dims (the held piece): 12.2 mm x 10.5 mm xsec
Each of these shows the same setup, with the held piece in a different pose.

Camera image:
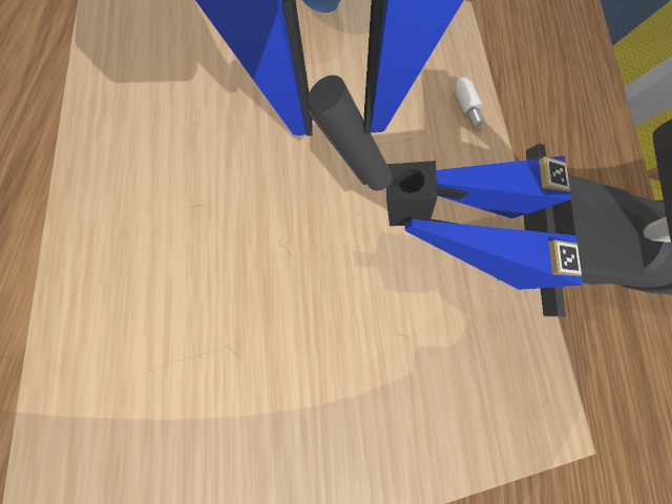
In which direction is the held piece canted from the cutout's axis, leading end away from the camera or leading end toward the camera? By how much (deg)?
1° toward
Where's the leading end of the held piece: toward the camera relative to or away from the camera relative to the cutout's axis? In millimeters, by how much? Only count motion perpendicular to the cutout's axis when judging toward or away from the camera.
0.3 mm toward
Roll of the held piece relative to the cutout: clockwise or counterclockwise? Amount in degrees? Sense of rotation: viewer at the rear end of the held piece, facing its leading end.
3° counterclockwise
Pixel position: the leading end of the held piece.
(379, 178)
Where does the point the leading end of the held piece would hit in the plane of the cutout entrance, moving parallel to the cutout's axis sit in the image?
(380, 184)
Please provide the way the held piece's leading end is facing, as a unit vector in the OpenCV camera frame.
[0.41, 0.22, 0.89]

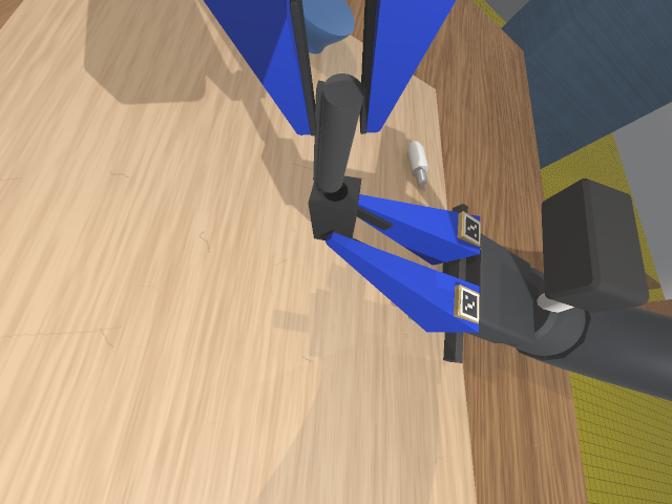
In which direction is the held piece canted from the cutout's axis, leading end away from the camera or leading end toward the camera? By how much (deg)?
9° away
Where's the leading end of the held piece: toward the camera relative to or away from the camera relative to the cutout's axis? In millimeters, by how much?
1.9 mm away
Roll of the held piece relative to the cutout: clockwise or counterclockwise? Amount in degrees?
1° counterclockwise
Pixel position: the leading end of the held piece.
(330, 181)
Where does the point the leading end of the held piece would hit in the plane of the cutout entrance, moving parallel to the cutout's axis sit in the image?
(330, 186)
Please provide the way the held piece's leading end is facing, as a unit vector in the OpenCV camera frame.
[-0.09, 0.22, 0.97]

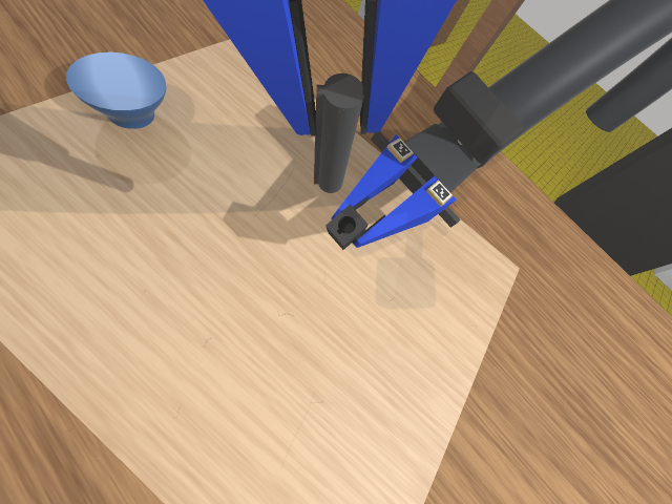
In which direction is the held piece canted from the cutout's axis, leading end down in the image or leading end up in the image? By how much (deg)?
9° down
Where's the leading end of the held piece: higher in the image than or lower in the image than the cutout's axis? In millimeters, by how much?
9.2 mm higher
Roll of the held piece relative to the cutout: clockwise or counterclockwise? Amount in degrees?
40° clockwise
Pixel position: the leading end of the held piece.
(330, 181)
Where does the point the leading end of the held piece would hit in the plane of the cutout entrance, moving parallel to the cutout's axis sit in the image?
(334, 210)
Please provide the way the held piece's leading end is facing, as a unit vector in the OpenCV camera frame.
[-0.09, 0.23, 0.97]
